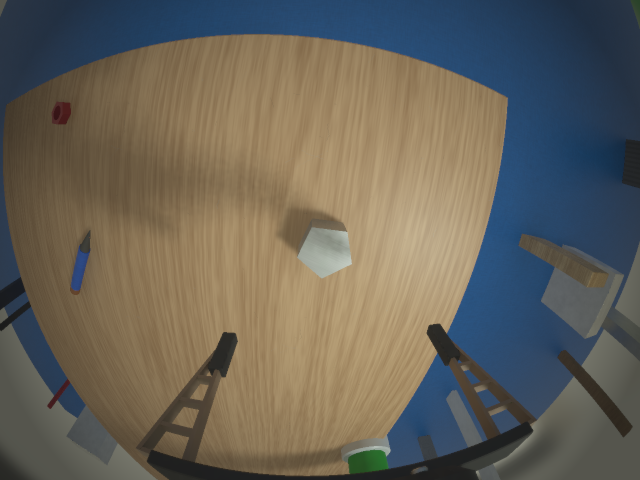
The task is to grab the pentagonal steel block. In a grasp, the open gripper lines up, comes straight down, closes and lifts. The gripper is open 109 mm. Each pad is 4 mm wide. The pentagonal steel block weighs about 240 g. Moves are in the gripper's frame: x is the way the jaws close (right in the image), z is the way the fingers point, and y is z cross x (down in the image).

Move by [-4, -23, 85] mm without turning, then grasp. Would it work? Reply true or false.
true

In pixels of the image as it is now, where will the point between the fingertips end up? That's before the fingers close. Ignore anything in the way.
[321, 244]

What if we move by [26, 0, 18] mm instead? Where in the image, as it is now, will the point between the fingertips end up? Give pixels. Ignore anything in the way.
[373, 316]

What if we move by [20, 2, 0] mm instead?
[370, 337]
